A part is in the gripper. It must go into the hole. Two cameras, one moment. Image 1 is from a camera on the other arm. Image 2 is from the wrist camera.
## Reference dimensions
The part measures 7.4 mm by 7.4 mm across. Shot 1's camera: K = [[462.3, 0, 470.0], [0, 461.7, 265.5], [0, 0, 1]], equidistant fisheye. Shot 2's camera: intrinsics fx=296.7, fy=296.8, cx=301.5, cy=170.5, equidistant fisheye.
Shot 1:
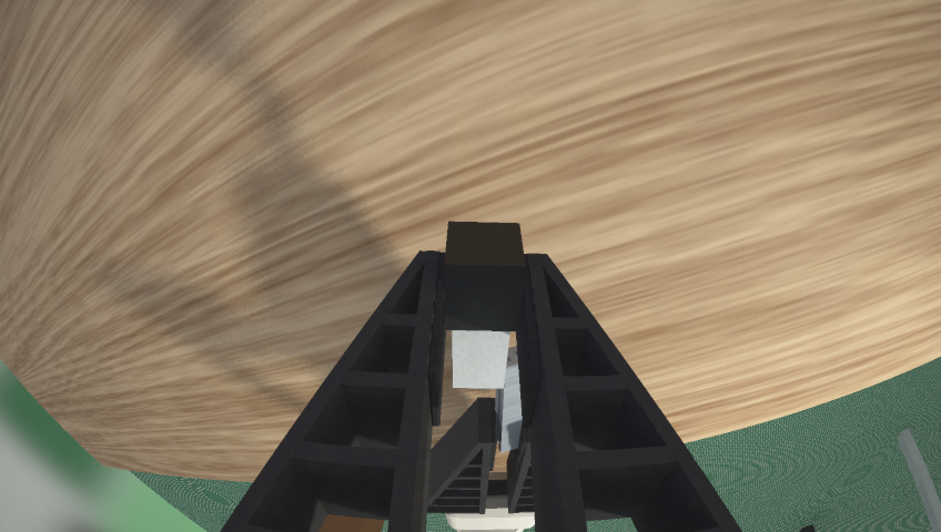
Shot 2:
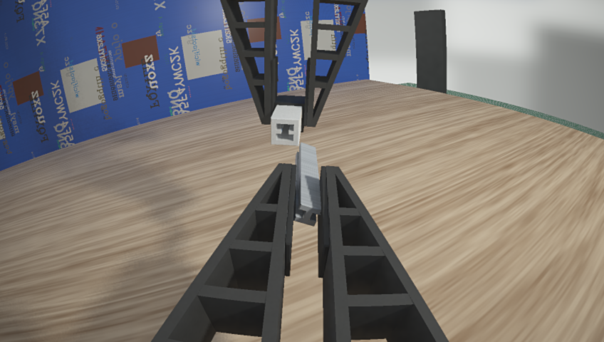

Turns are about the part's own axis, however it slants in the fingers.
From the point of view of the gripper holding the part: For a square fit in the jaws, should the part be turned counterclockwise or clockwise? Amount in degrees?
17 deg counterclockwise
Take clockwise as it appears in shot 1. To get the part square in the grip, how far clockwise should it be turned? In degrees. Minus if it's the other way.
+17
